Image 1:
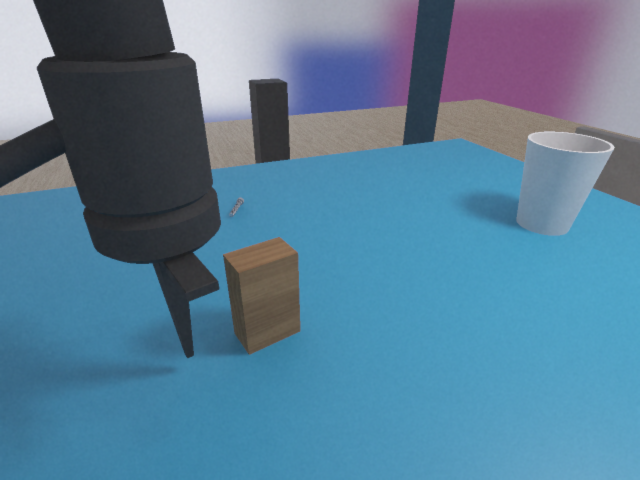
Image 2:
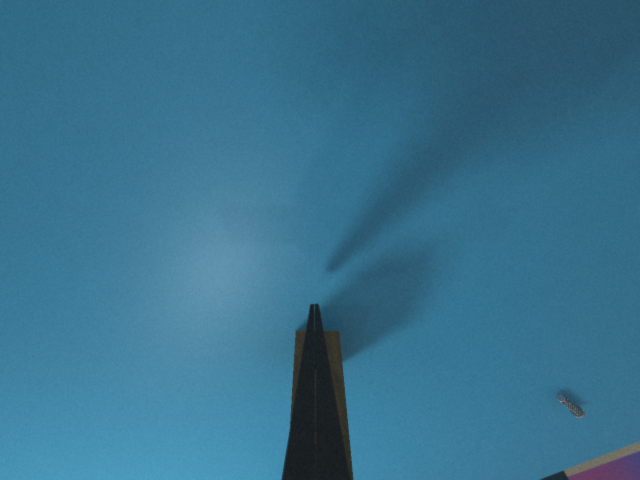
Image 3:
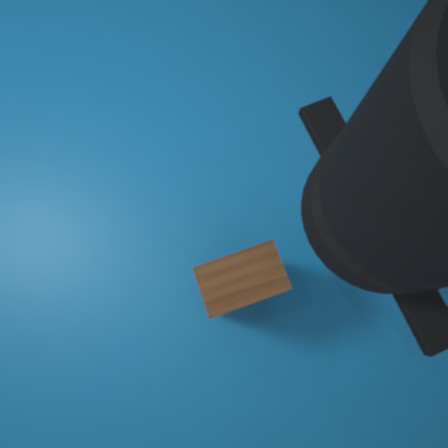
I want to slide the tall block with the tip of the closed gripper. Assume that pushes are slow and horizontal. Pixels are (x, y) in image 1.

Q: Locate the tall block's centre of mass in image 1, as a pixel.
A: [264, 295]
